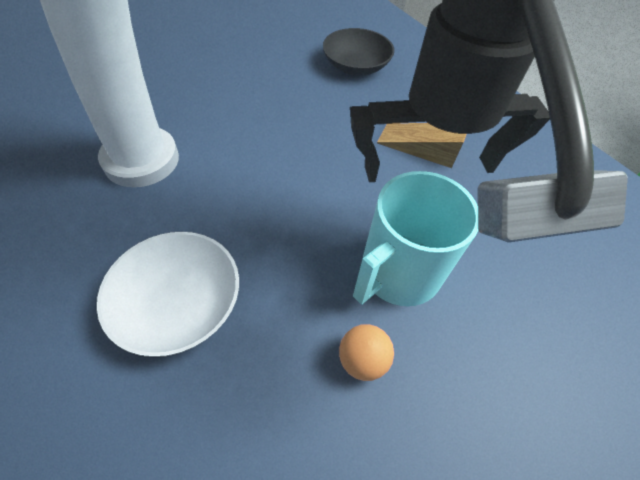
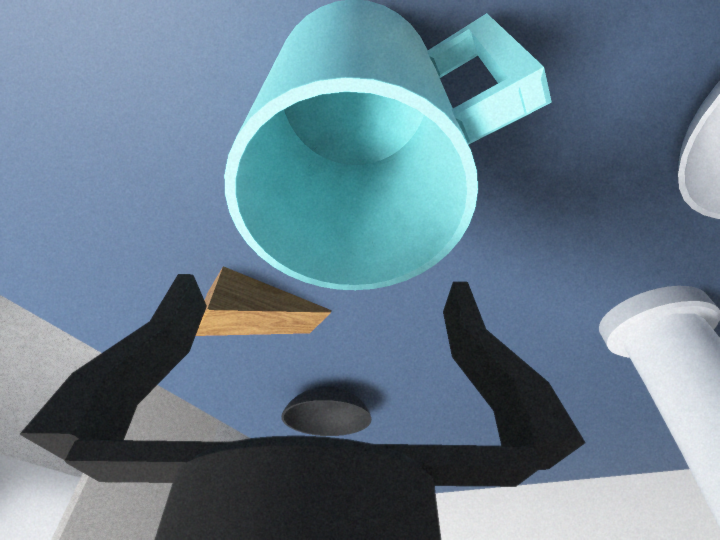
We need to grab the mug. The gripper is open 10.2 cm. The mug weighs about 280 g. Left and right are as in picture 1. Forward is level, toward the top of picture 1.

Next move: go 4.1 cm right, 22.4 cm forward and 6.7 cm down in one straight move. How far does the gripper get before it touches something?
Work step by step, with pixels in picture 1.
Path of the gripper's tip: (429, 169) to (419, 84)
Height above the table: 11.2 cm to 4.5 cm
Nothing is in the way.
Answer: All the way
